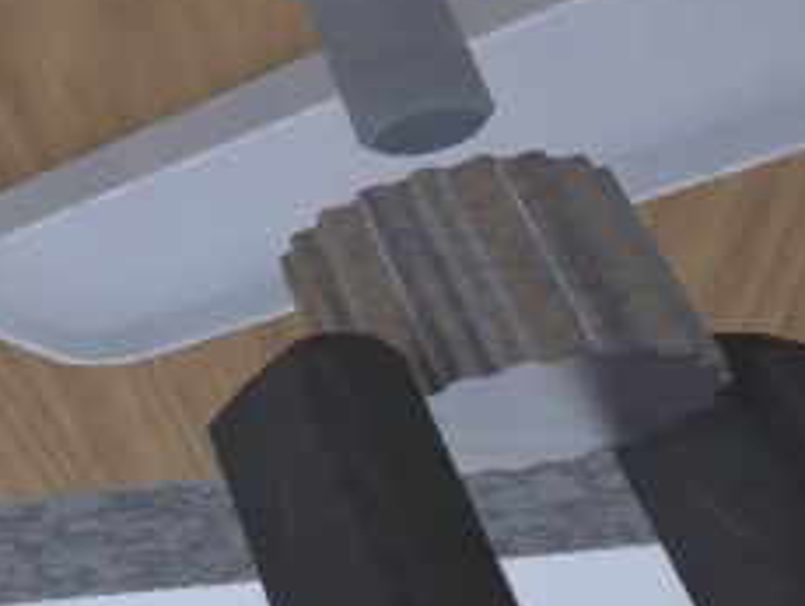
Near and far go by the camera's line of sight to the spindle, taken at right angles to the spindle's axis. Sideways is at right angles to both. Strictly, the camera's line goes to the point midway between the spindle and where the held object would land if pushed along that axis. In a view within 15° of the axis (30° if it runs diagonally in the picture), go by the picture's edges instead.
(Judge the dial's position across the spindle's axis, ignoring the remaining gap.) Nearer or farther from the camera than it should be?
farther
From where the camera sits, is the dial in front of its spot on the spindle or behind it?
behind
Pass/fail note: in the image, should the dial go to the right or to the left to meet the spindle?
To the right
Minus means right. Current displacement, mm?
1.4 mm
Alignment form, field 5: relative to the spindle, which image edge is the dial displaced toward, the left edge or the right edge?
Left edge
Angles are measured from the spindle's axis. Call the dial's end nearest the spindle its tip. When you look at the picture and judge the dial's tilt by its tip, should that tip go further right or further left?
The tip should go further right.
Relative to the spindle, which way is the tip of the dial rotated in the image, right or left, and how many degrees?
Left, 3.6 degrees
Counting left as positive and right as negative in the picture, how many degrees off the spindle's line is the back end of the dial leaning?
-3.6°
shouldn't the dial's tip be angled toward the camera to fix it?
yes
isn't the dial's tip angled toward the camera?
no
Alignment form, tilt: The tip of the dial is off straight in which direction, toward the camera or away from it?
The tip is off straight by 1.9° away from the camera.
